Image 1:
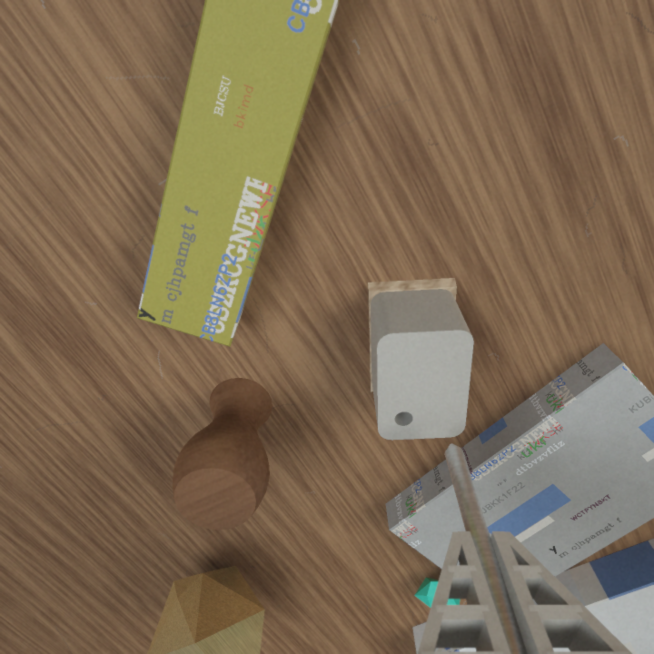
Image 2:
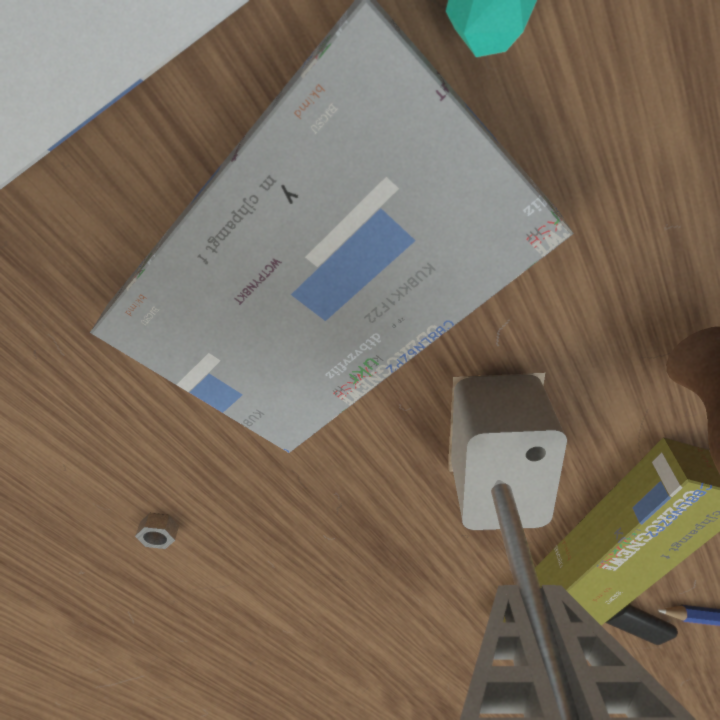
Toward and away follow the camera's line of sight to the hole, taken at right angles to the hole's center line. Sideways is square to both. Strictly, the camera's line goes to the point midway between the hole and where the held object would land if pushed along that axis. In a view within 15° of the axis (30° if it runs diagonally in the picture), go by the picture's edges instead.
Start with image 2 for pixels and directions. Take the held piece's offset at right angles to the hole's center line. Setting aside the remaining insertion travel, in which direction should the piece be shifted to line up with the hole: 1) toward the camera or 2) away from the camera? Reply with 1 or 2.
2
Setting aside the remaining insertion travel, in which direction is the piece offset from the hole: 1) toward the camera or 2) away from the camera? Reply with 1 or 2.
1
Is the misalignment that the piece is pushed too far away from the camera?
No
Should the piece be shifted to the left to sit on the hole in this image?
No
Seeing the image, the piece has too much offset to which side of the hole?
The left
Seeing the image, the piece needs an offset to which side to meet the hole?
The right
